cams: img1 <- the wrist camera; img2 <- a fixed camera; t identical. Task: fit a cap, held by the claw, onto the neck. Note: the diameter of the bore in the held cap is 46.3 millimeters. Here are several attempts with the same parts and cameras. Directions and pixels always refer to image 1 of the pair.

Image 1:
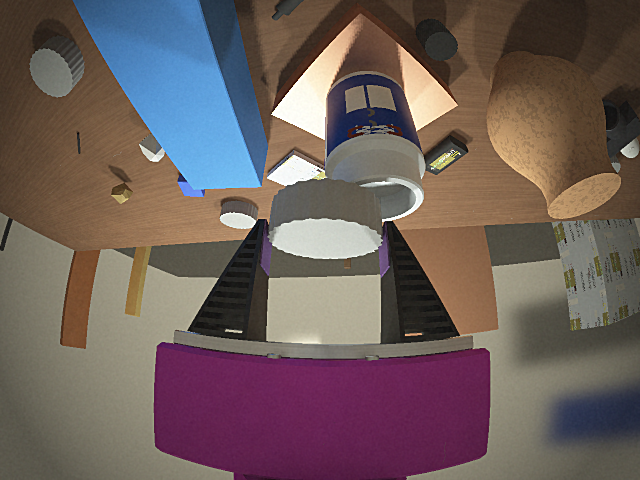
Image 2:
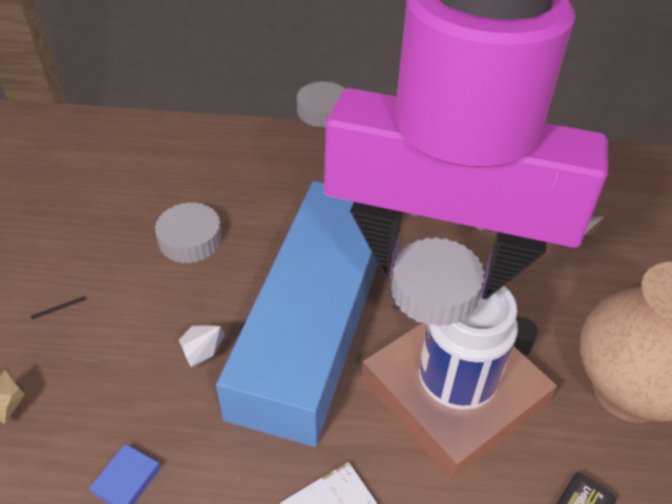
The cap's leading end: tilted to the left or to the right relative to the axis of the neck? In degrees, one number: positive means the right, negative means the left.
1

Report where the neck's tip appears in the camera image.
(378, 203)

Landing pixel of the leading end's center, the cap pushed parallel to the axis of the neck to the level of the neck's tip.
(326, 202)

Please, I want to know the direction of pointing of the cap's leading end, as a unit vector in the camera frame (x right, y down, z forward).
[0.04, -0.94, 0.35]

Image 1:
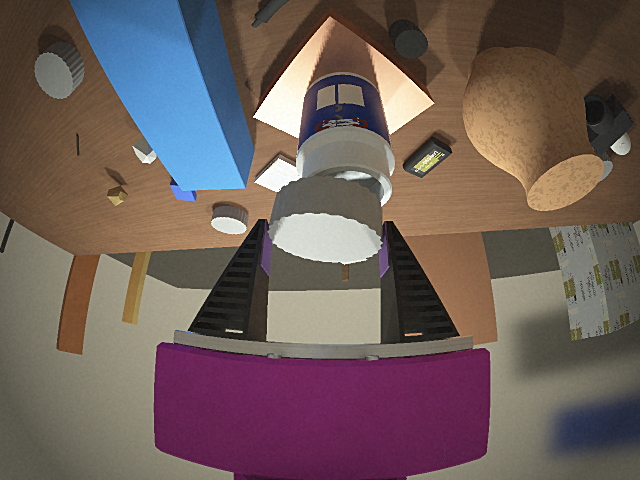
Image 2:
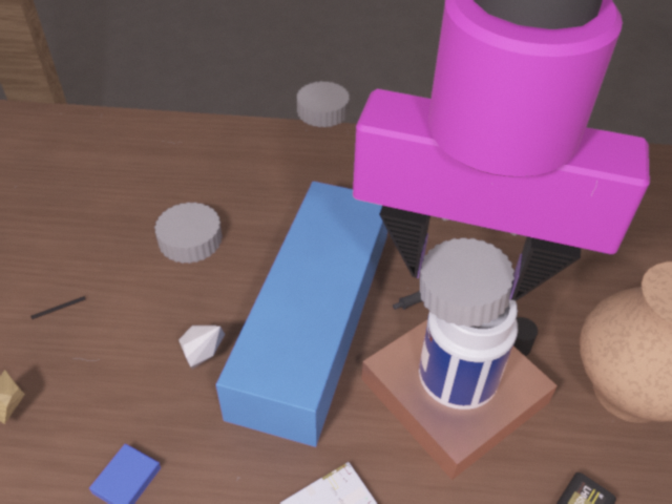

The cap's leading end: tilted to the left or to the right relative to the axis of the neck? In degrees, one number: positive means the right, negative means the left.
5

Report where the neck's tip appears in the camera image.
(346, 194)

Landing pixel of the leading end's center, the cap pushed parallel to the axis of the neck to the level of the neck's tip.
(328, 194)

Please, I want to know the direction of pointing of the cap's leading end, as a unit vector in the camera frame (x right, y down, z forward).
[0.12, -0.91, 0.41]

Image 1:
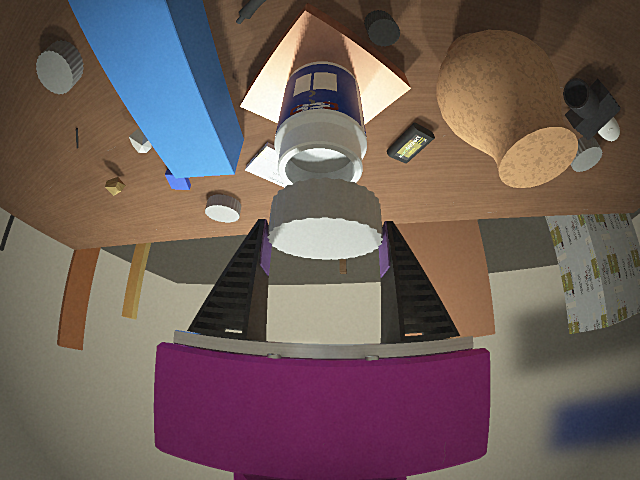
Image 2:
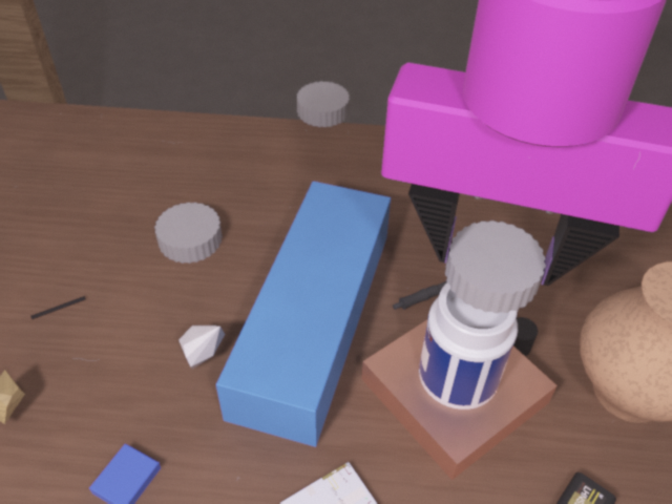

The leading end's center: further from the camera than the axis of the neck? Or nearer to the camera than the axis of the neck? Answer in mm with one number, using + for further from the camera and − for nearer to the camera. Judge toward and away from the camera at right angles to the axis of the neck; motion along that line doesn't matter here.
-2.2

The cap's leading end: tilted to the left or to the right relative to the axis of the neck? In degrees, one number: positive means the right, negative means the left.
0

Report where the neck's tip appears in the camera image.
(319, 172)

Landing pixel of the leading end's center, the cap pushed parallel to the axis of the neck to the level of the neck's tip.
(326, 169)

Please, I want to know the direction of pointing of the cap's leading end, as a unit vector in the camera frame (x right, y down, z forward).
[0.03, -0.93, 0.36]

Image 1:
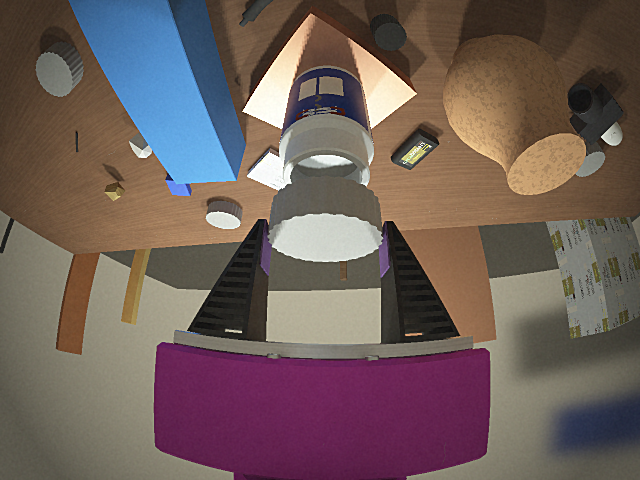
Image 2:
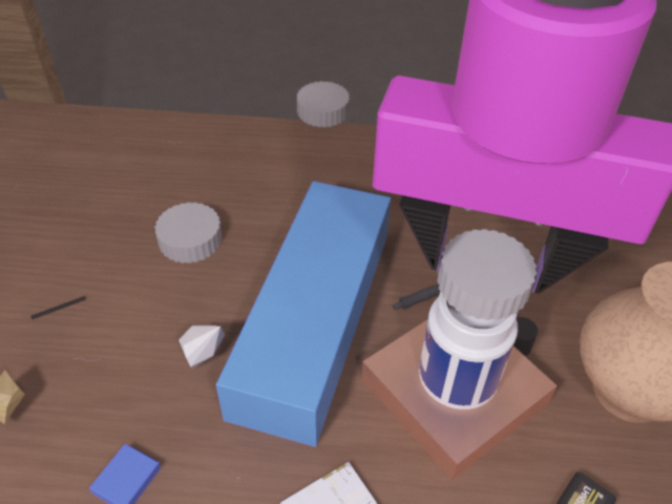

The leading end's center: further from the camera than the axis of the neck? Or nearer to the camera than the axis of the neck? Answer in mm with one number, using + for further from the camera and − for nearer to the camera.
0.0

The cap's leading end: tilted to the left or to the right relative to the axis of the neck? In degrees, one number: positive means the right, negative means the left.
0

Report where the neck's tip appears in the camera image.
(326, 179)

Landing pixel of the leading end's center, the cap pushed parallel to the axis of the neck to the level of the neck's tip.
(326, 179)

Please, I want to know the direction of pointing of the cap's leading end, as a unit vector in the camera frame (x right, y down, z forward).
[0.02, -0.91, 0.42]

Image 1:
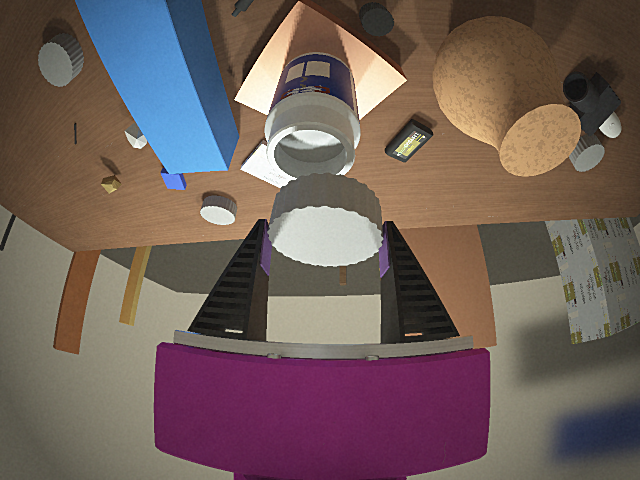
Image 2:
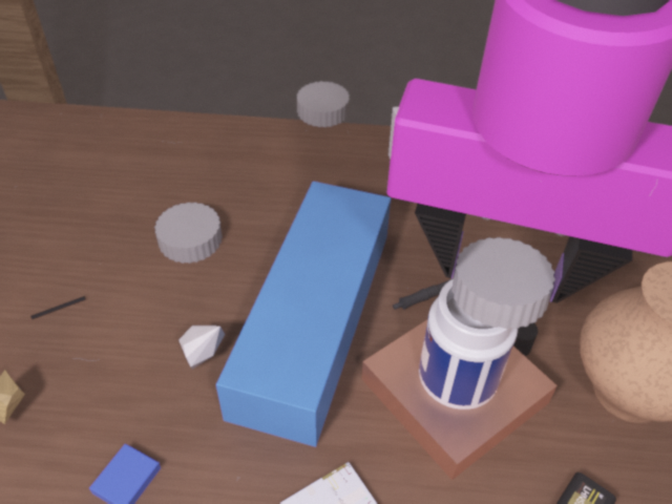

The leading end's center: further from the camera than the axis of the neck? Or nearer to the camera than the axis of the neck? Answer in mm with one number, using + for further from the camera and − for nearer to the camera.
9.8

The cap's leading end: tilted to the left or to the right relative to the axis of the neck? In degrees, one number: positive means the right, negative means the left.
2

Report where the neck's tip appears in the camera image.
(310, 157)

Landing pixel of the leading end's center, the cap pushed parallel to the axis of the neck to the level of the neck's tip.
(328, 171)

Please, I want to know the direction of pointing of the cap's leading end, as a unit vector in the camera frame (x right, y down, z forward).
[0.07, -0.86, 0.51]
